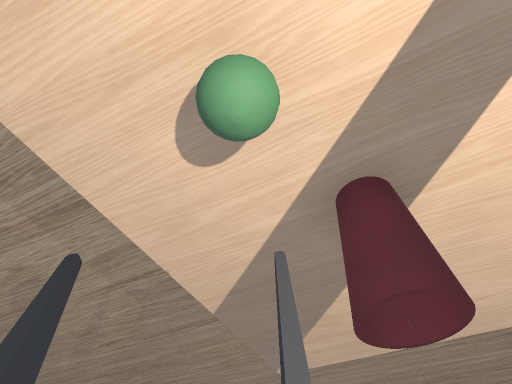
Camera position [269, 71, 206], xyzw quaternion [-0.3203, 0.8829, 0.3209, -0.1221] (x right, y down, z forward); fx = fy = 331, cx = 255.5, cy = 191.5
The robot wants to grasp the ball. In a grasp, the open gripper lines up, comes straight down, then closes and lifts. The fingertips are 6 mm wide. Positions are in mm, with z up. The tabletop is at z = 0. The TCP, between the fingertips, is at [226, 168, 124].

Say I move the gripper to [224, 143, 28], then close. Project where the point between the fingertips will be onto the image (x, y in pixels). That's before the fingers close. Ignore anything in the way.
[233, 103]

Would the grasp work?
Yes.

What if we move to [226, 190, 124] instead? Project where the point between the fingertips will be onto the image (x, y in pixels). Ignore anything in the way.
[149, 282]

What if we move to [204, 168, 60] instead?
[231, 182]

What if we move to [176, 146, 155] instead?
[320, 356]

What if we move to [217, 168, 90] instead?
[207, 207]
